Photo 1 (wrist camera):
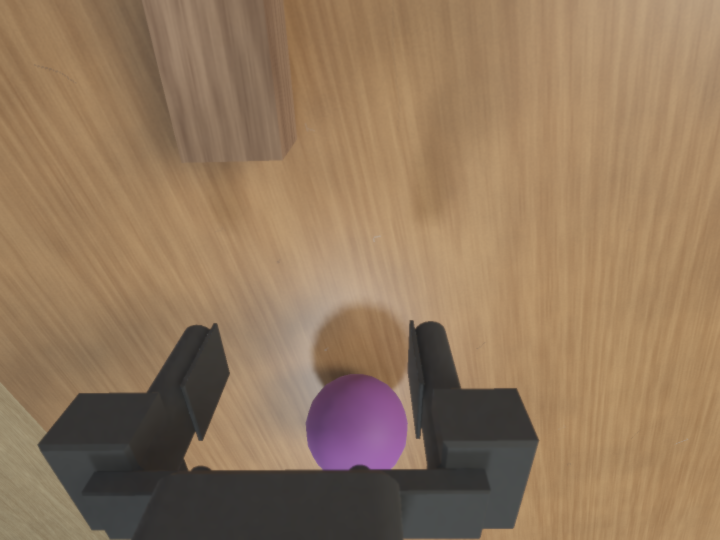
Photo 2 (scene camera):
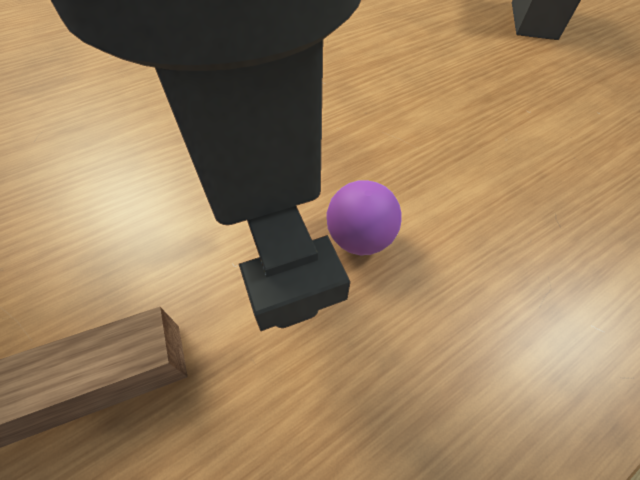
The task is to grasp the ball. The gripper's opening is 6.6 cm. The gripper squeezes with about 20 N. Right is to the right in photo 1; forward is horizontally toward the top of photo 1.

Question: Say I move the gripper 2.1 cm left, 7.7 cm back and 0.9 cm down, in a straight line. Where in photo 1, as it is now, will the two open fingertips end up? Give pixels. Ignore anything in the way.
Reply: [213, 461] and [352, 460]

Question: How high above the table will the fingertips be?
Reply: 3.3 cm

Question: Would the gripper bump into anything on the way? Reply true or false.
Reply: true
